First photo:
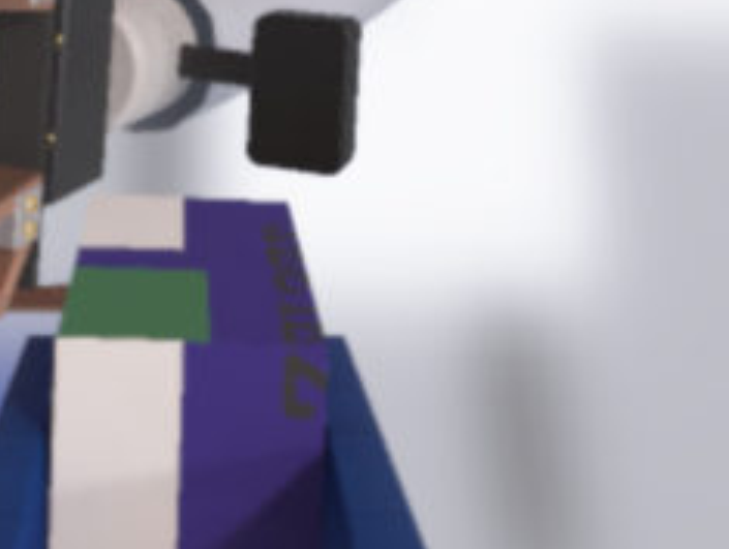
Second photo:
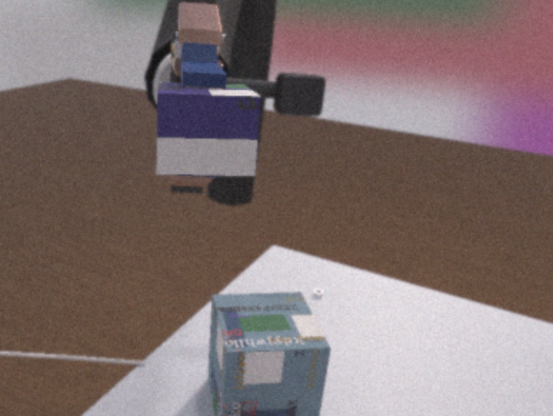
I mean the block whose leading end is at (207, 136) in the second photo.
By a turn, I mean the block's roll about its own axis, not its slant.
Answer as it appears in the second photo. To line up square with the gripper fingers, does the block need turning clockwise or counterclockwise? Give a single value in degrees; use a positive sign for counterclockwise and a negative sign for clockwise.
-2
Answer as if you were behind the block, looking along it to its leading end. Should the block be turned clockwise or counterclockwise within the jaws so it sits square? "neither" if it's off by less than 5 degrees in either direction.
neither
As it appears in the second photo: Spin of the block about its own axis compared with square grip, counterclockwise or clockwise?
Counterclockwise
